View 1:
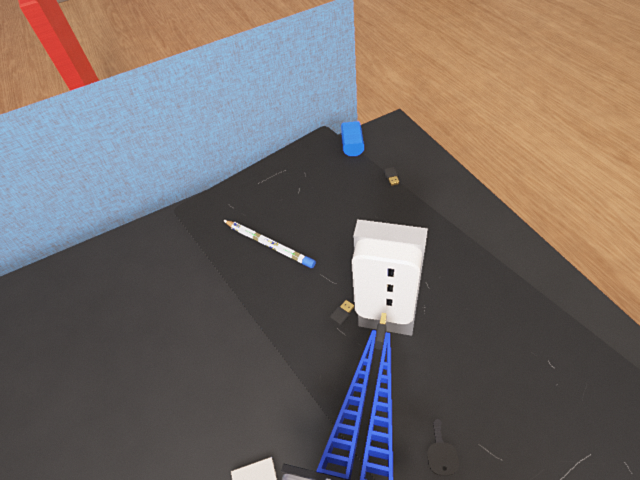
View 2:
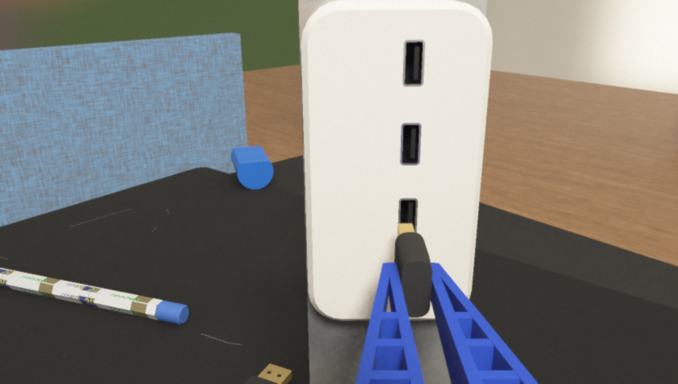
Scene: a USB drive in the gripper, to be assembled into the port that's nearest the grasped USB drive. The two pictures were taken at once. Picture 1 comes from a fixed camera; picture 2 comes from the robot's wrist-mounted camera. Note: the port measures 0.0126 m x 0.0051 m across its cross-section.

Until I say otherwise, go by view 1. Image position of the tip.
(384, 315)

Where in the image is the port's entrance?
(389, 302)

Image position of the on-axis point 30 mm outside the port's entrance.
(384, 331)

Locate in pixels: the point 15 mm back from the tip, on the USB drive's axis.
(381, 330)

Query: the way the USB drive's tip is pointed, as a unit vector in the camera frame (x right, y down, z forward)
[0.23, -0.78, 0.58]

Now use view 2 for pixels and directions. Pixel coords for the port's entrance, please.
(407, 217)

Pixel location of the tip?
(404, 241)

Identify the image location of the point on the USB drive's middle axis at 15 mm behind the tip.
(409, 264)

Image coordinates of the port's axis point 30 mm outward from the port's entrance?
(419, 259)

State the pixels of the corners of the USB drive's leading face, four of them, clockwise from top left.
(397, 223), (412, 223), (410, 258), (396, 258)

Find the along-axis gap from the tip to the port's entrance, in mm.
13.9 mm

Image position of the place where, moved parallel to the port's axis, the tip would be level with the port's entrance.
(399, 222)

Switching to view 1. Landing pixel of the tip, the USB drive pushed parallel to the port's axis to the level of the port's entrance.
(386, 302)

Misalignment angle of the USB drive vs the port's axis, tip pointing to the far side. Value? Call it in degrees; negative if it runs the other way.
0

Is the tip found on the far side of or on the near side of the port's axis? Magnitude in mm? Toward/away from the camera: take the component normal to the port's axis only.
Far side, 2.0 mm

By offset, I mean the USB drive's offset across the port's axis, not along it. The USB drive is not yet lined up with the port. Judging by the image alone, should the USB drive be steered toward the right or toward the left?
Toward the right

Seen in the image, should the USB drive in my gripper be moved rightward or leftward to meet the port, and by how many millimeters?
Rightward, 2.5 mm

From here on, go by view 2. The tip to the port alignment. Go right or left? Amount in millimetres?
Right, 3.0 mm

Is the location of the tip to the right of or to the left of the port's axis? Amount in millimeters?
Left, 3.0 mm
